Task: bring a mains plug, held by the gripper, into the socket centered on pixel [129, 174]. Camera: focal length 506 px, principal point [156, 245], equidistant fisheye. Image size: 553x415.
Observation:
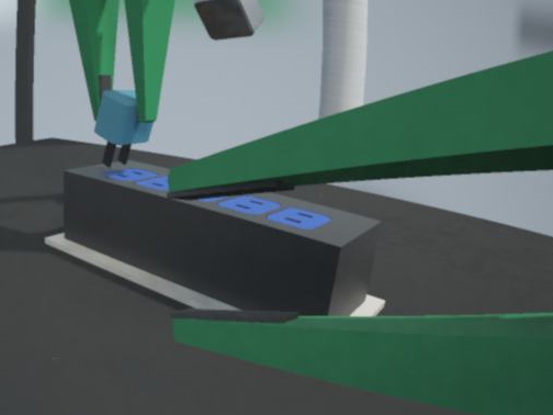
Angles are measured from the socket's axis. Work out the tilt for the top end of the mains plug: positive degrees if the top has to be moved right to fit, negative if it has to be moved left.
-12°
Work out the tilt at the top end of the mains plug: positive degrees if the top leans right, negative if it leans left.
+12°
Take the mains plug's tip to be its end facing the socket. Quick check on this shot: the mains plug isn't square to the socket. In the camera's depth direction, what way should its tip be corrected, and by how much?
Toward the camera, 12°
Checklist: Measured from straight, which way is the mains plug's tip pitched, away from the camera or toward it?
The tip is pitched 12° away from the camera.
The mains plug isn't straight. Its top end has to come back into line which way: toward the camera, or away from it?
away
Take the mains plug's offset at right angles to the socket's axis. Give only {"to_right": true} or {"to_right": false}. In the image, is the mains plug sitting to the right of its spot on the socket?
{"to_right": false}
